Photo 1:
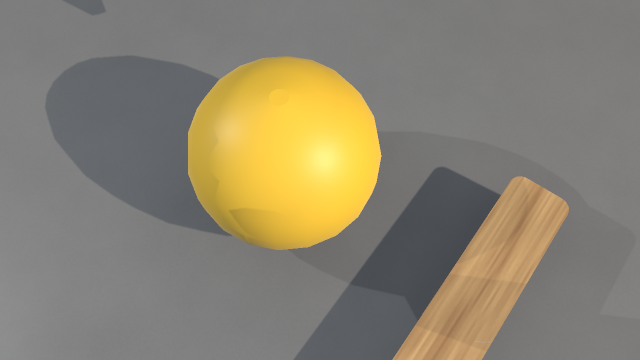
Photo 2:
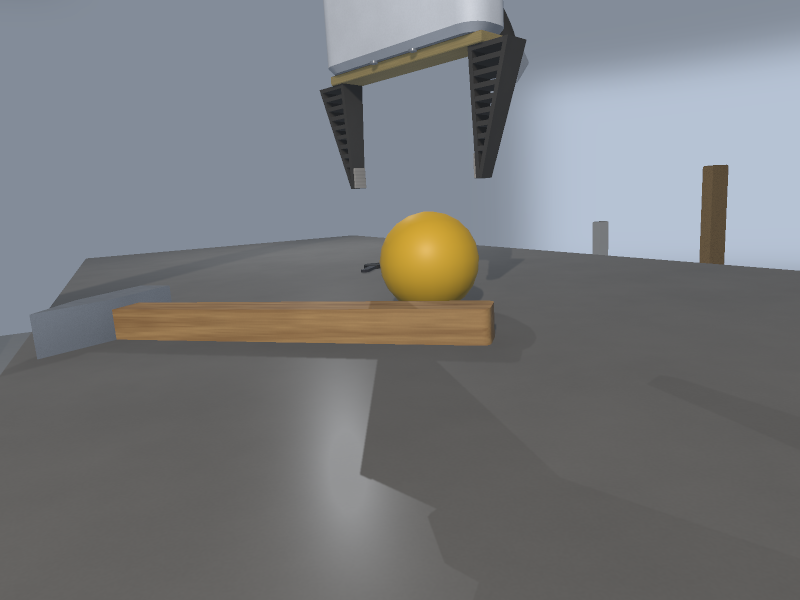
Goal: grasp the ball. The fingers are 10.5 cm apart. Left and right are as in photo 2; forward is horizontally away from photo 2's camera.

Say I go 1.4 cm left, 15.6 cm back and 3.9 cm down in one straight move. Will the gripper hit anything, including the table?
No
